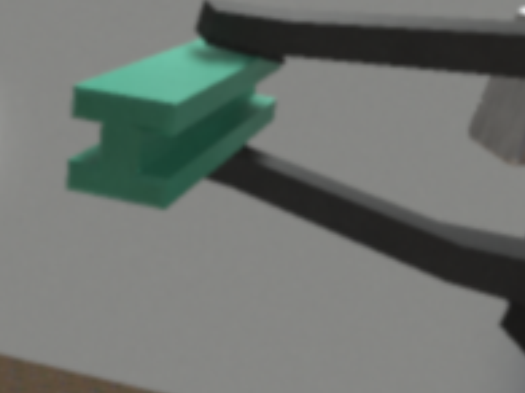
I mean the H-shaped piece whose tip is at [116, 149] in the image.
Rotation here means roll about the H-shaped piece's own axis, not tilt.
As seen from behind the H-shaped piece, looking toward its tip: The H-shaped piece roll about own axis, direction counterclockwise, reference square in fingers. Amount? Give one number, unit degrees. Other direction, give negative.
-11.5
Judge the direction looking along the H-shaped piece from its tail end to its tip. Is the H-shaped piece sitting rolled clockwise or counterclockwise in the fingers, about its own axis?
Clockwise
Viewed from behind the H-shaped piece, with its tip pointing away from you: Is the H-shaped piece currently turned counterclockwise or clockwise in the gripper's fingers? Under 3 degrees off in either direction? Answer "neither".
Clockwise
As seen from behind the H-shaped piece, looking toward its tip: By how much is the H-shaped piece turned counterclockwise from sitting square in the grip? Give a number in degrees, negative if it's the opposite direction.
-11.5
